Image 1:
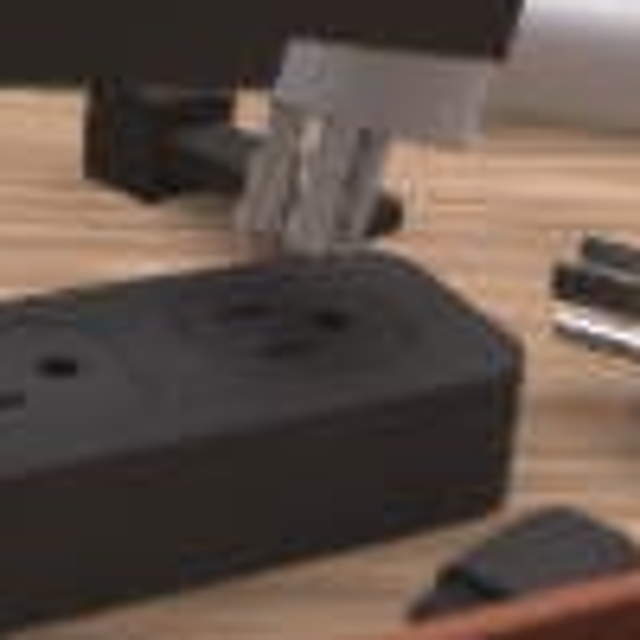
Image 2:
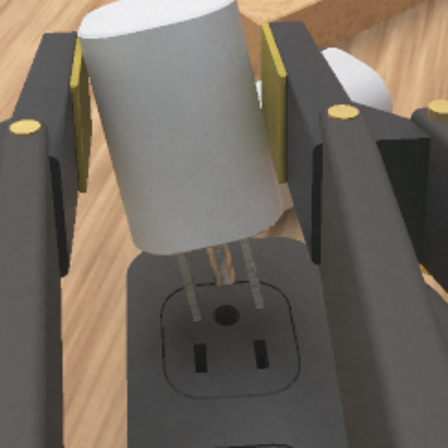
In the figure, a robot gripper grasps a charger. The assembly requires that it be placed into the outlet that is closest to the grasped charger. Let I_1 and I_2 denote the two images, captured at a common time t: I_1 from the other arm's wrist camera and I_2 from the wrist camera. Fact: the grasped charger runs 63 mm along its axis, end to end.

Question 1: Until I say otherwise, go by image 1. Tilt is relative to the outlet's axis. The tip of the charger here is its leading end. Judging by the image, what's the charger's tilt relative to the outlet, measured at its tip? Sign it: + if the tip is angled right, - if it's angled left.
-11.1°
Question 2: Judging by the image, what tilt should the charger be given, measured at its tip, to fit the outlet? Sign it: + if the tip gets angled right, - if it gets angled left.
11.1°
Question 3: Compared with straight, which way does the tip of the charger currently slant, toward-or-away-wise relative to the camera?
Toward the camera
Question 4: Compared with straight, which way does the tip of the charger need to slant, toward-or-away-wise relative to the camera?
Away from the camera
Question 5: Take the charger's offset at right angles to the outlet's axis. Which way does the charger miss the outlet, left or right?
right
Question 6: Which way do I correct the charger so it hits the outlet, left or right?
left
